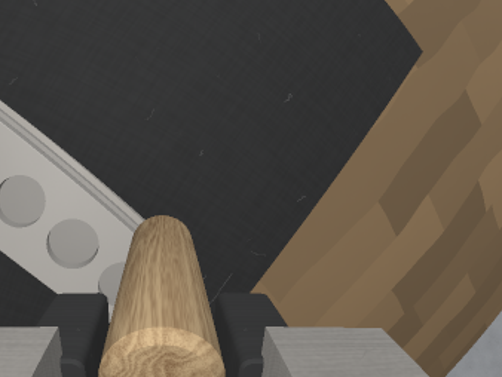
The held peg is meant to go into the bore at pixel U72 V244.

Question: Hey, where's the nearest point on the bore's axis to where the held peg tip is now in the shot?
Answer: (67,260)
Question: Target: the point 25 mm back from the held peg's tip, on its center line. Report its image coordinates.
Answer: (162,267)
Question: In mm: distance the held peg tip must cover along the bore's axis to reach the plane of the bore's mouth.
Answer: 19.6 mm
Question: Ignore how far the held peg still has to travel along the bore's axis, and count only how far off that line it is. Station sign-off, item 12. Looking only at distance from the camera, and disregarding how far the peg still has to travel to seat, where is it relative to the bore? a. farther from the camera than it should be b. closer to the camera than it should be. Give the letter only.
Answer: b
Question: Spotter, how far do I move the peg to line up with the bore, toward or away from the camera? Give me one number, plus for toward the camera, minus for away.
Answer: -5.7 mm
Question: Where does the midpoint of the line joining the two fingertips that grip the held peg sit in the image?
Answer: (161,322)
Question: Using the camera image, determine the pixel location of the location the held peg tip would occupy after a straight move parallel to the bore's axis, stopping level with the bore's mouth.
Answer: (156,229)
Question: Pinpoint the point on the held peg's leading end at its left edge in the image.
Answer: (137,242)
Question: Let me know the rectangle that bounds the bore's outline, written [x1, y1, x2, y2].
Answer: [46, 218, 98, 268]
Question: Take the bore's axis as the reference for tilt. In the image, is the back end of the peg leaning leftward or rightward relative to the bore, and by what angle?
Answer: Leftward, 7°
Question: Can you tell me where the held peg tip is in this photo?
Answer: (162,243)
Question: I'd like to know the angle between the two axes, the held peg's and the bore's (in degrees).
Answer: 7
